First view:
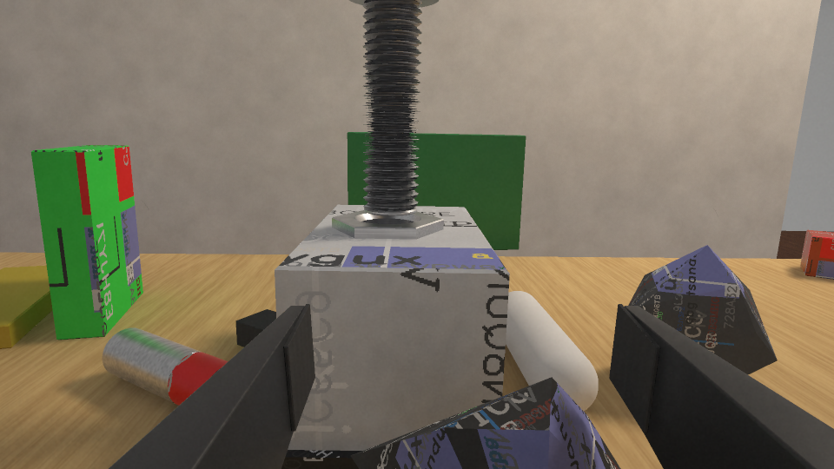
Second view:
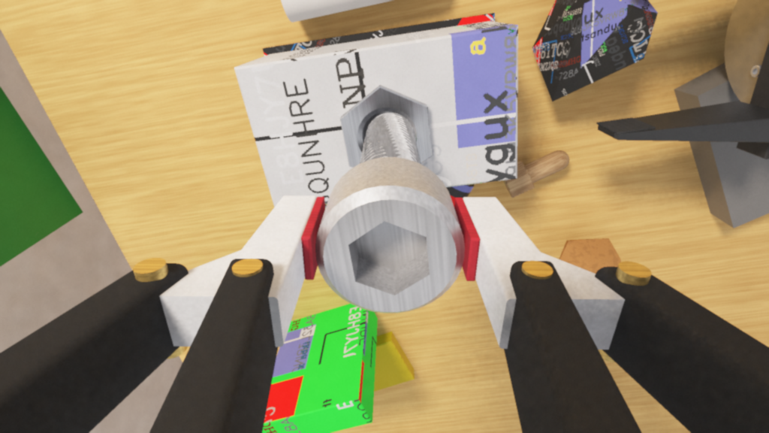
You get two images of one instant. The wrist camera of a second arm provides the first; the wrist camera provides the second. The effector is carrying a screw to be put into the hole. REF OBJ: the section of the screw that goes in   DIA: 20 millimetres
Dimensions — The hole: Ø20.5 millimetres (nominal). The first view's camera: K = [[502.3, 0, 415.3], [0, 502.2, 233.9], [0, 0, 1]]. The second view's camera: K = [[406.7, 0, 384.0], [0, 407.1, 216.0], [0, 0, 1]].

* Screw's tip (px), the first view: (390, 211)
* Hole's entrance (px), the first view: (387, 217)
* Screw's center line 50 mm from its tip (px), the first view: (392, 66)
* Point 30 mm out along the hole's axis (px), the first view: (388, 133)
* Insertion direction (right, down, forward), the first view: [-0.02, 0.98, 0.21]
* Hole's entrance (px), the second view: (386, 137)
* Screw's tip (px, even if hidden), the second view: (390, 136)
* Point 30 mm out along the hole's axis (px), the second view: (385, 162)
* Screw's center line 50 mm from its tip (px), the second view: (390, 184)
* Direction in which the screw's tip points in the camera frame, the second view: [0.01, -0.45, 0.89]
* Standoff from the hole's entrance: 2.6 mm
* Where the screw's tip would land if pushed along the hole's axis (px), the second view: (390, 134)
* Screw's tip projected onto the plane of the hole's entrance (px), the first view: (390, 218)
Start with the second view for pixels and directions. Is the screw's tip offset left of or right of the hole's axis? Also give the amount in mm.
Right, 1.3 mm
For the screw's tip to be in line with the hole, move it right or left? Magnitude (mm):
Left, 1.3 mm
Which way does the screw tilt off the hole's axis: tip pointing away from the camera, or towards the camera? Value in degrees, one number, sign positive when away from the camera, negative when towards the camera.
0.0
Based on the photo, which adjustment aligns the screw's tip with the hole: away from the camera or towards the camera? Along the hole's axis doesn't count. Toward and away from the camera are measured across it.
Away
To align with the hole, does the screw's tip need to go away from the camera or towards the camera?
Away
